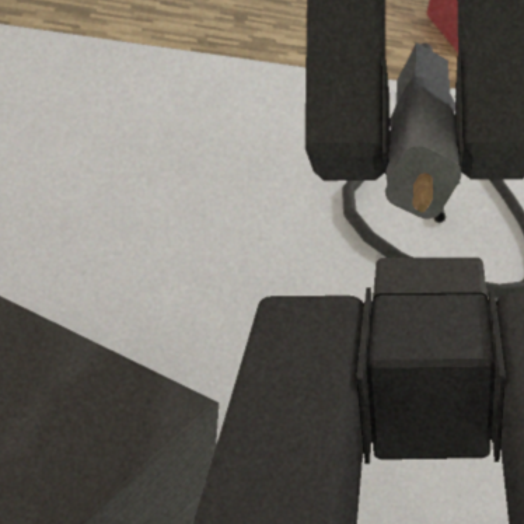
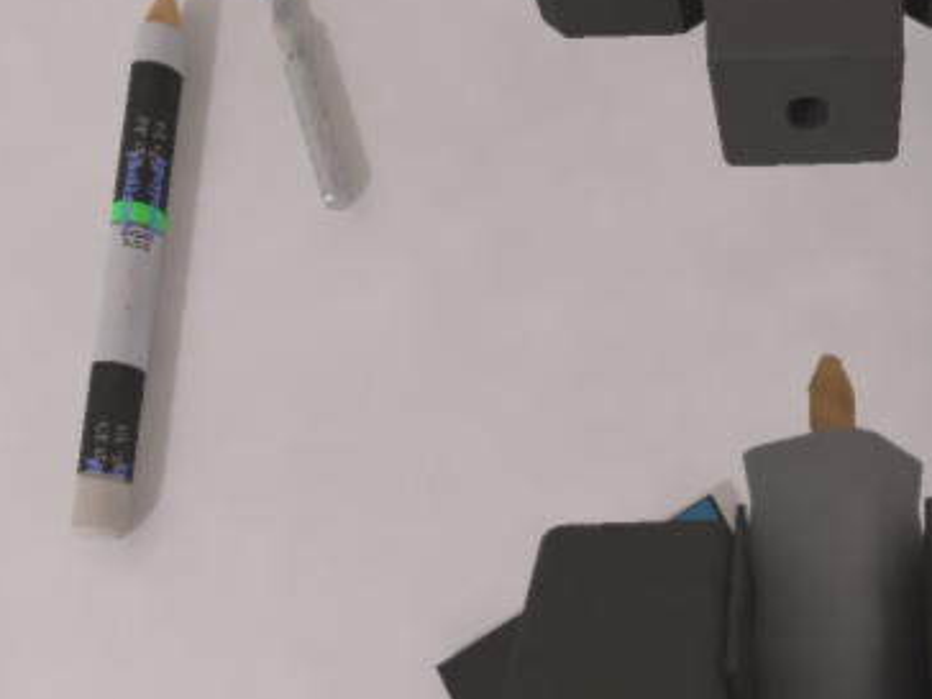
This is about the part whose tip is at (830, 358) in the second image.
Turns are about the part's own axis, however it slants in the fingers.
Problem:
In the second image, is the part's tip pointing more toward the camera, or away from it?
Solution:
Away

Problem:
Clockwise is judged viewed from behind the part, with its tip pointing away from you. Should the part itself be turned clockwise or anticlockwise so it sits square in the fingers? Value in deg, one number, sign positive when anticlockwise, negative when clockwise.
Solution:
-29

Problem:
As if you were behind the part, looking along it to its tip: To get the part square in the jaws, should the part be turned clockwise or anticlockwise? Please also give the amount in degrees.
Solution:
Clockwise, 29°
